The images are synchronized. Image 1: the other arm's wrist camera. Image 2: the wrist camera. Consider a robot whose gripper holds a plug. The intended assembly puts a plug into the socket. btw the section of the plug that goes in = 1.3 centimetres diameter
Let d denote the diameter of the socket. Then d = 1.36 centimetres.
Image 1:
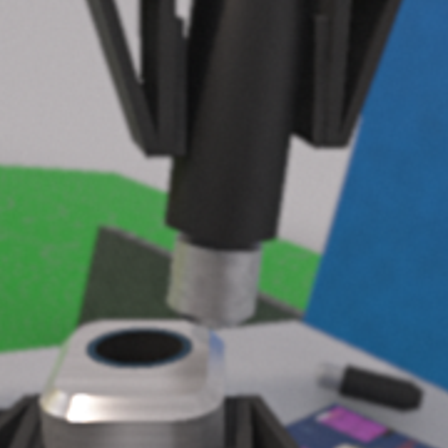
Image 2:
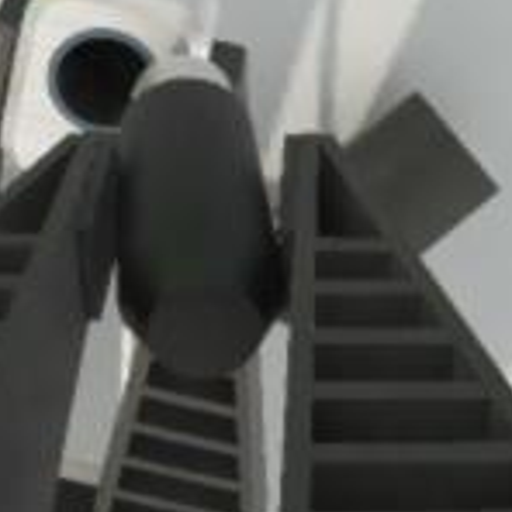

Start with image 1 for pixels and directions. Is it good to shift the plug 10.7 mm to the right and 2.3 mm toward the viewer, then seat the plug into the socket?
Not yet. That move goes the wrong way. Swing the plug's tail end 8 deg to the left and 3 deg toward the viewer, pivoting on its leading end. Shift the plug 10.7 mm to the left and 2.3 mm toward the viewer. Then slide it straight in.
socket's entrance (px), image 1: [139, 347]
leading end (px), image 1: [209, 318]
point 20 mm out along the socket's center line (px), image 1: [134, 217]
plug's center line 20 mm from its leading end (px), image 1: [226, 188]
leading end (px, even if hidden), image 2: [182, 94]
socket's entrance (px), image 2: [104, 82]
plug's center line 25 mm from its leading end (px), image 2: [190, 181]
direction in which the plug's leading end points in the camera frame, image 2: [-0.14, -0.41, 0.90]
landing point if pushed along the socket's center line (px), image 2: [184, 83]
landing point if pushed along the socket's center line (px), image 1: [209, 339]
